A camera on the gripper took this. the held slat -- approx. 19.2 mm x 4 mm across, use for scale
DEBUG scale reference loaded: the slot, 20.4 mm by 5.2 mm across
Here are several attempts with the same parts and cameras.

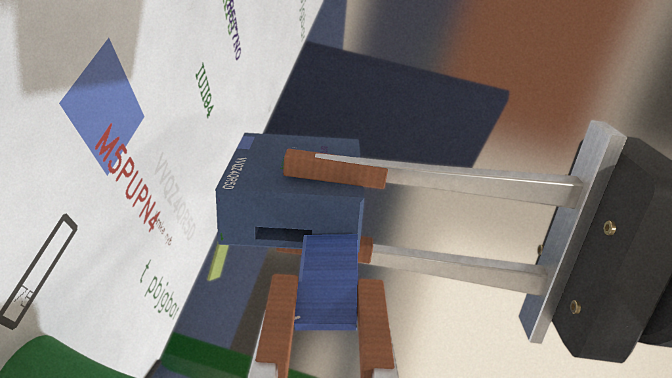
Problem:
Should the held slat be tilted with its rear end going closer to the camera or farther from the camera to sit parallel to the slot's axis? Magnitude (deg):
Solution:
Closer, 16°
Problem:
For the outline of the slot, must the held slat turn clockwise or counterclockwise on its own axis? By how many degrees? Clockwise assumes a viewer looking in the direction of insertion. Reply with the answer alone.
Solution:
Clockwise, 7°
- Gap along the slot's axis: 1.3 mm

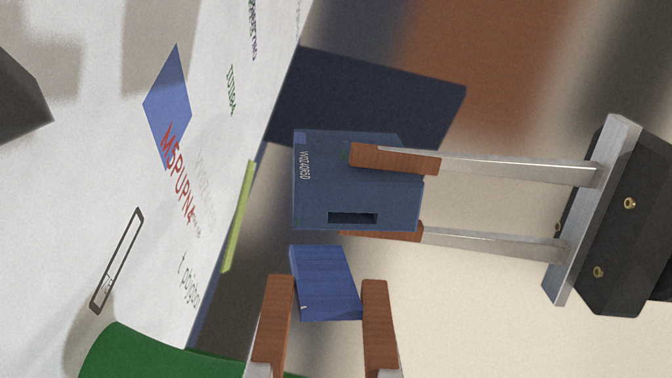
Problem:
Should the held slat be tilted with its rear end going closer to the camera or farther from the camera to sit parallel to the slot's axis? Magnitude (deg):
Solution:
Closer, 1°
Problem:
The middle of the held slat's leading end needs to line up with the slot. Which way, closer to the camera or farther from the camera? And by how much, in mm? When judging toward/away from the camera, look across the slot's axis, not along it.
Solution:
Farther, 2.7 mm
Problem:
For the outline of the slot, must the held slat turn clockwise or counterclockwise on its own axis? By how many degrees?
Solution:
Counterclockwise, 3°
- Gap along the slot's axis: 22.3 mm

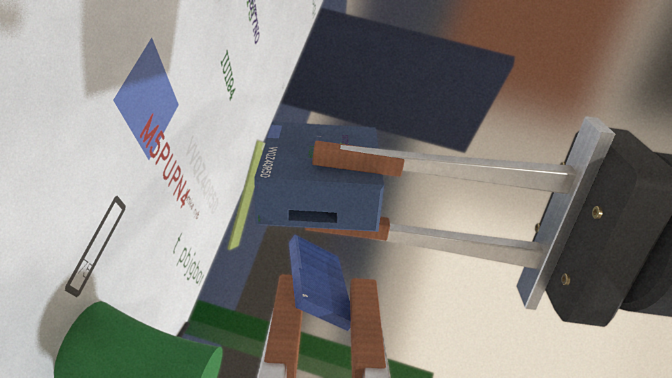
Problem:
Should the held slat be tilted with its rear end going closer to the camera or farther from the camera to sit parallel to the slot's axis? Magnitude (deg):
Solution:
Farther, 5°
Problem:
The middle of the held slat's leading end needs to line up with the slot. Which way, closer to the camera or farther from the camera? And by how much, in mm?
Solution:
Farther, 3.1 mm
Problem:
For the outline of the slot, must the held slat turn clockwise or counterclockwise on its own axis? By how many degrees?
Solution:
Counterclockwise, 32°
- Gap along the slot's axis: 26.2 mm

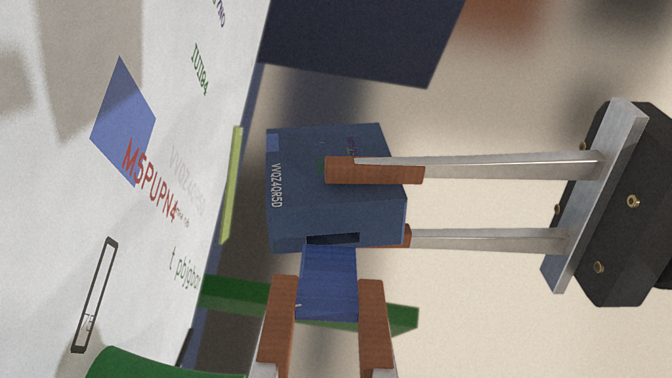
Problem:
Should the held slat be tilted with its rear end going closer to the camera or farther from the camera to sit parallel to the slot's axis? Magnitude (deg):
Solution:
Farther, 11°
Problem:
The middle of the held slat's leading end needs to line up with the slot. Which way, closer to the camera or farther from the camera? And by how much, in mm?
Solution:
Farther, 2.4 mm
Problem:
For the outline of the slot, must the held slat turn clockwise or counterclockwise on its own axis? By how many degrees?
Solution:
Counterclockwise, 4°
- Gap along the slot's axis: 7.6 mm

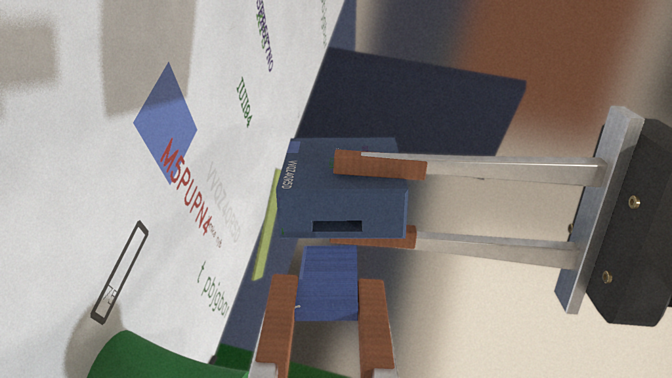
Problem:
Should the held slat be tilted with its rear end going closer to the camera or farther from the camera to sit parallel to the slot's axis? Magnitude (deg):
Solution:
0°
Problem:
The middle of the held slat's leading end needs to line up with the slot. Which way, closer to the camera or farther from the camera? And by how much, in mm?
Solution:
Farther, 1.8 mm
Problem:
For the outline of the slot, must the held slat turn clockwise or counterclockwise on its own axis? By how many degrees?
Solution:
Clockwise, 1°
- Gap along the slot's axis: 20.3 mm

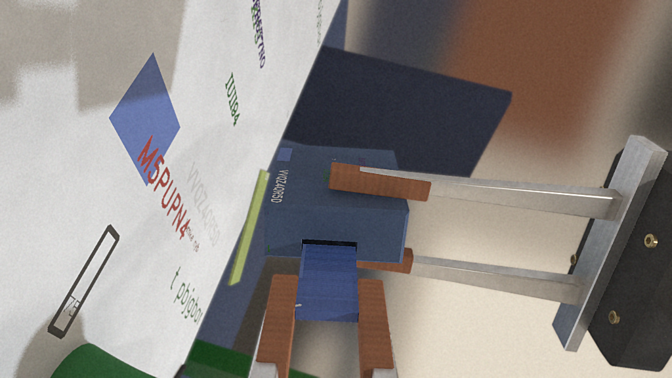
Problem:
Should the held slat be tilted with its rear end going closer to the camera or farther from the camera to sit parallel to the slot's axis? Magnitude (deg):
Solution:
0°
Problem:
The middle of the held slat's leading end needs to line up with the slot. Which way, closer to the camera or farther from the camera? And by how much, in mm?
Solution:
0.0 mm
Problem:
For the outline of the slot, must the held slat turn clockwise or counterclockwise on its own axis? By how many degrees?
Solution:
0°
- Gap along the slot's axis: 2.0 mm

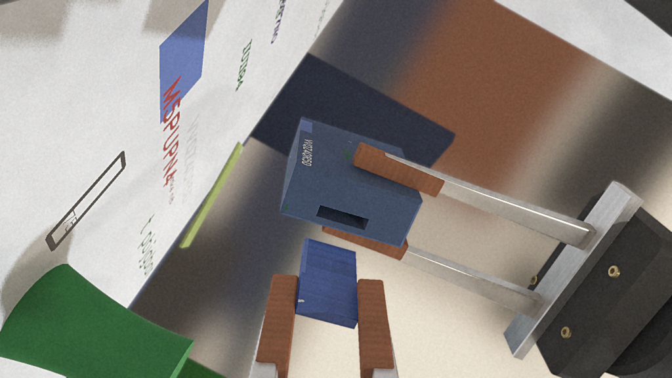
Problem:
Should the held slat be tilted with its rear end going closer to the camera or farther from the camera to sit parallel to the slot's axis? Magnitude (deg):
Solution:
Closer, 2°
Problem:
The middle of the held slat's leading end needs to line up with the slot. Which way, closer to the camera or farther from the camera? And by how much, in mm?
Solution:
Closer, 2.9 mm
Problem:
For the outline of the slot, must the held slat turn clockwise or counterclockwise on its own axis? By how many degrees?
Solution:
Clockwise, 1°
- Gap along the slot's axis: 17.4 mm

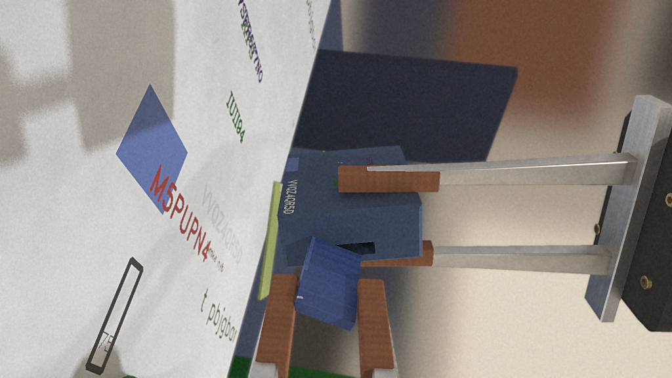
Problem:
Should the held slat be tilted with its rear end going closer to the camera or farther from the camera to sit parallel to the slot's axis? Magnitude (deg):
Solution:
0°
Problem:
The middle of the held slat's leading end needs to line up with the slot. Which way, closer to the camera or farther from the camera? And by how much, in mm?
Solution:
Farther, 1.4 mm
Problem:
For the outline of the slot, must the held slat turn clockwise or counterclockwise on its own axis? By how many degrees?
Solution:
Counterclockwise, 26°
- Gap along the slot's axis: 1.5 mm
